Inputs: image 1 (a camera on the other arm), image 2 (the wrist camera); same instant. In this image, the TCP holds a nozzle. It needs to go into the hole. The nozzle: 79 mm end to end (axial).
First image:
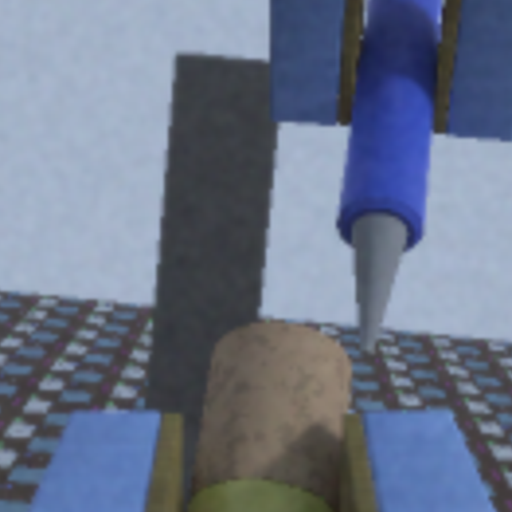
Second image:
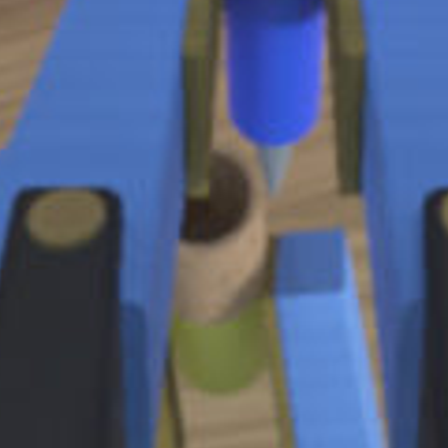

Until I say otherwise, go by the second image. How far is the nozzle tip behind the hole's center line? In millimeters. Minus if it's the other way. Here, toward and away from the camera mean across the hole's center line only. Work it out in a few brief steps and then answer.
The second image: tip at (273, 190), hole at (201, 195)
The first image: tip at (366, 354), hole at (281, 362)
Let g be the gap along the axis, d the offset away from the second image's camera, and s the offset to the right in the second image
s ≈ 9.3 mm
In the second image it looks -1.1 mm out along the axis: 0.48 g + 0.87 d - 0.05 s = -1.1
In the first image it looks 2.1 mm out along the axis: 0.81 g - 0.58 d - 0.03 s = 2.1
Solving: g = 1.7 mm, d = -1.7 mm
Answer: -1.7

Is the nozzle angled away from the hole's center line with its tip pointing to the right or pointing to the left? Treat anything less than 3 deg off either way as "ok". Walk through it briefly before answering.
Tip at (273, 190)
30 mm back along its center line: (273, 52)
If it were straight, that would be at (263, 53)
The difference has a component of 10.4 px to the right
At about 8.81 px/mm, that's 10.4 / 8.81 = 1.2 mm
Its rear end leans asin(1.2 / 30) = 2° that way, so its tip points to the left
Answer: ok

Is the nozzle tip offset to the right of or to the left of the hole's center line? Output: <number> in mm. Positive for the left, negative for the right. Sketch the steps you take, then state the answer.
Tip at (273, 190), hole at (201, 195)
Gap along the axis ≈ 1.7 mm
Pushed straight in, it lands at (273, 197)
Its miss has a component of 71.4 px to the right
Scale that way ≈ 7.66 px/mm
Offset = 71.4 / 7.66 = 9.3 mm
Answer: -9.3
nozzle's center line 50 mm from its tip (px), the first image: (397, 69)
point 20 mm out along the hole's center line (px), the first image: (297, 231)
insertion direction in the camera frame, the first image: [-0.11, 0.74, -0.66]
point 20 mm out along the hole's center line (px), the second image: (189, 109)
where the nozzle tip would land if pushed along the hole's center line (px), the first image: (365, 366)

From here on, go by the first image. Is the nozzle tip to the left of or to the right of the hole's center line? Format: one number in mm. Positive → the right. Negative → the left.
9.4

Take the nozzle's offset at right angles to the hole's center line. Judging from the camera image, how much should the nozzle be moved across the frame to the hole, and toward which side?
9.4 mm toward the left
